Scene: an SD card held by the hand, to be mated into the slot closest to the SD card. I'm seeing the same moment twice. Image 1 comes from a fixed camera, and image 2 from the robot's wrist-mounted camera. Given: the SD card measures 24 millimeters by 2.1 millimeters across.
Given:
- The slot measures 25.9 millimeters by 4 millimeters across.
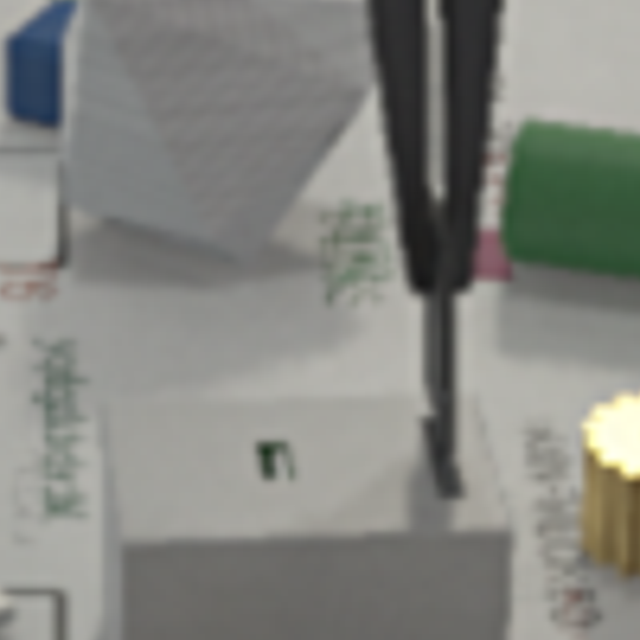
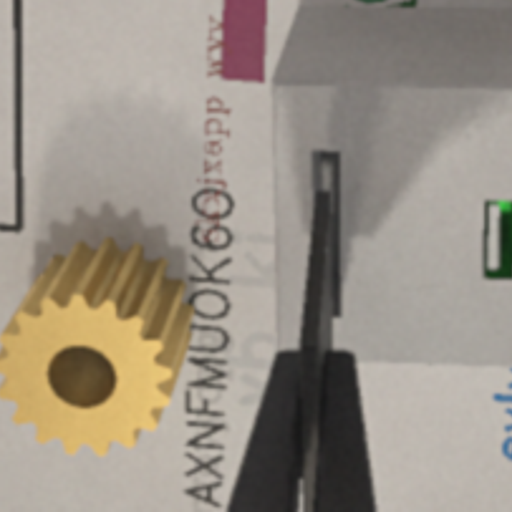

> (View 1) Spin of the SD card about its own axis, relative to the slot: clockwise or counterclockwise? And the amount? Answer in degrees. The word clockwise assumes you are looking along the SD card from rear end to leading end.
0.0°

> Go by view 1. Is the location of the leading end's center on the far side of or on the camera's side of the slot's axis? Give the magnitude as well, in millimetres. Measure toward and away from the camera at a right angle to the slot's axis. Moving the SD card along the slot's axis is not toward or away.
2 mm to the far side

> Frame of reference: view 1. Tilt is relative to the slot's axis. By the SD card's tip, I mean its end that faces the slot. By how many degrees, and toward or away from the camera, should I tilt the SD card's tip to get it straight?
3.6 degrees, away from the camera.

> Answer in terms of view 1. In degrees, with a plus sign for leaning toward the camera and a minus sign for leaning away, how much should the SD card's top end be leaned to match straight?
+3.6°

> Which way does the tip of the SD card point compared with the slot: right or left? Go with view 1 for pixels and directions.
Right

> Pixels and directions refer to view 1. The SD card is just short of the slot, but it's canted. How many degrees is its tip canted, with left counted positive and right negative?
-2.6°
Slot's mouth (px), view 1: [442, 456]
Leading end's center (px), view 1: [441, 422]
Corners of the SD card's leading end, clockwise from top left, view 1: [424, 390], [438, 389], [458, 455], [444, 456]
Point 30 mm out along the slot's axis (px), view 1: [448, 267]
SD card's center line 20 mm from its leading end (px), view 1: [439, 293]
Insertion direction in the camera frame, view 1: [-0.03, 0.81, 0.58]
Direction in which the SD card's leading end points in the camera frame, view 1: [0.01, 0.85, 0.53]
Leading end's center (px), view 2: [324, 266]
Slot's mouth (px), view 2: [326, 235]
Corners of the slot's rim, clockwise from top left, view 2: [311, 150], [340, 150], [341, 318], [313, 317]
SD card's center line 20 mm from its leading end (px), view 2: [316, 363]
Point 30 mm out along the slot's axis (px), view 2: [305, 365]
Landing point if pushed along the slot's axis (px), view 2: [326, 250]
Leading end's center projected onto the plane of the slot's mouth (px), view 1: [440, 448]

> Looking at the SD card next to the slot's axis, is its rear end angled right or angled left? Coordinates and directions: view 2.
Right

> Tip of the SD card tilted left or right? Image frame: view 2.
Left
